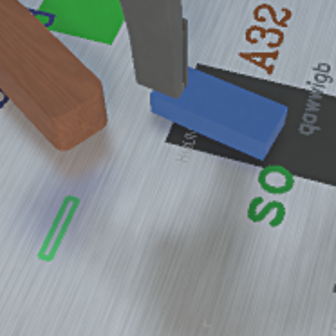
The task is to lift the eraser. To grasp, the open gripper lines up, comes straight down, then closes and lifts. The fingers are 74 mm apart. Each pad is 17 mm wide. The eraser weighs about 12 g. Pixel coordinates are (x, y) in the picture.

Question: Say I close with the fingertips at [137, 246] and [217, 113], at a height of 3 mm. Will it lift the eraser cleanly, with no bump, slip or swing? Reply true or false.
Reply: false
